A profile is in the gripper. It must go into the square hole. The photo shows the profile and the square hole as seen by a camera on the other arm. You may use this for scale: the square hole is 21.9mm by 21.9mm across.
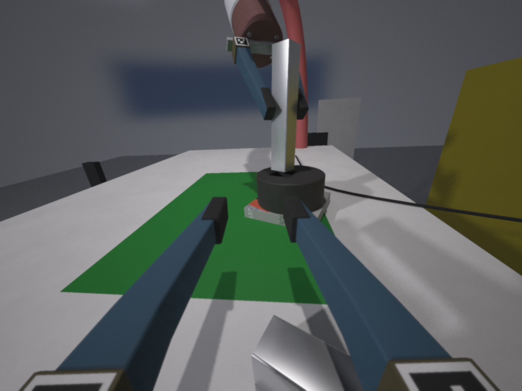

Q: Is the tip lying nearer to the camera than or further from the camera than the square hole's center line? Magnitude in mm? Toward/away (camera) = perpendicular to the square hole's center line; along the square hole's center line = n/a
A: Hard to tell from this view: probably between 6 mm nearer and 12 mm further. I'd look again from closer, or from another side.

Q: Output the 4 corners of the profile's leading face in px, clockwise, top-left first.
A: (270, 169), (280, 166), (294, 168), (285, 172)

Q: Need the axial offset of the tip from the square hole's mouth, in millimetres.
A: 4 mm

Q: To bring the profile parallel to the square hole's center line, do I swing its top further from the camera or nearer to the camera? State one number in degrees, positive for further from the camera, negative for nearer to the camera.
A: -1.7

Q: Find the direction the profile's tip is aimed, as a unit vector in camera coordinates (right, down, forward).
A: [0.02, 0.94, 0.35]

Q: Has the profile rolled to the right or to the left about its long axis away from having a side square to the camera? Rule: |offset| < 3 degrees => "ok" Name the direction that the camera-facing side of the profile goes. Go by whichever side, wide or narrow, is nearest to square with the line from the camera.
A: left

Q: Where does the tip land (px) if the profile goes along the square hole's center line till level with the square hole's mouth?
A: (282, 172)

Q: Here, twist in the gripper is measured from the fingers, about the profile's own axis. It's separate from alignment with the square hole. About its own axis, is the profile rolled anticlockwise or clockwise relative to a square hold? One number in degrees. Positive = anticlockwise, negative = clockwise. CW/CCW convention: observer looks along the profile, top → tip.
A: 32.0

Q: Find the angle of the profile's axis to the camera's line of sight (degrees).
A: 76.4 degrees

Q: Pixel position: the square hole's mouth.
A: (283, 173)

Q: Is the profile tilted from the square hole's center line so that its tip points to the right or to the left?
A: left

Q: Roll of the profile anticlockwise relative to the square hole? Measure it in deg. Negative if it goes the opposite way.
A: -12.0

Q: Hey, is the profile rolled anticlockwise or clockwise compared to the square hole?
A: clockwise

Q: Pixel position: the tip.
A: (282, 169)
